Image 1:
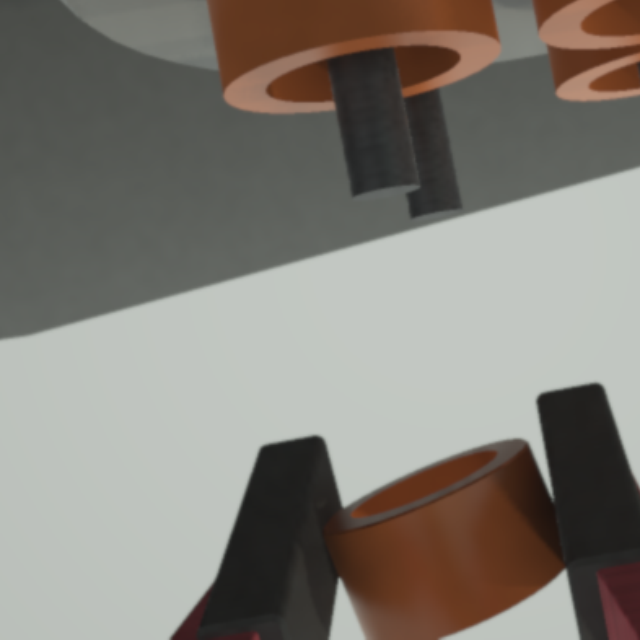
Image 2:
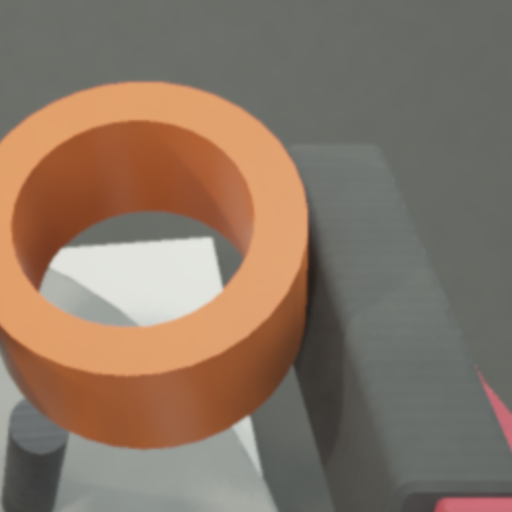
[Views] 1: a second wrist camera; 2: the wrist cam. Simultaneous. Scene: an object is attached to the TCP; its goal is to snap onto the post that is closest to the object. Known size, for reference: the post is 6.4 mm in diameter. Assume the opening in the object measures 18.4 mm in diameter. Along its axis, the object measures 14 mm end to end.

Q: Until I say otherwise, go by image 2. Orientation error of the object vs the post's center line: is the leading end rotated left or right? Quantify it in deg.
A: right, 12 degrees

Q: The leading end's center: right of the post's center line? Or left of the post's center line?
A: right

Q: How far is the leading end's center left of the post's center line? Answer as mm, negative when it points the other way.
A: -7.2
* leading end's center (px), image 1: (424, 483)
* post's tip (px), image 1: (436, 215)
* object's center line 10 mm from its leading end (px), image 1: (457, 563)
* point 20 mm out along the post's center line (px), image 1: (469, 382)
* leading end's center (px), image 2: (146, 304)
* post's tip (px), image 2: (39, 423)
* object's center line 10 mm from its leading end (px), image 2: (135, 242)
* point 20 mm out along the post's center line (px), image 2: (52, 342)
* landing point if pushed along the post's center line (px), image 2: (110, 435)
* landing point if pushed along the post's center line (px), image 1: (376, 226)

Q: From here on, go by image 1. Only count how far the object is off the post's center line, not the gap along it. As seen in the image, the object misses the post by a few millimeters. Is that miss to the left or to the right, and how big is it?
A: To the left, 7.2 mm

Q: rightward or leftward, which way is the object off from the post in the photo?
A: leftward
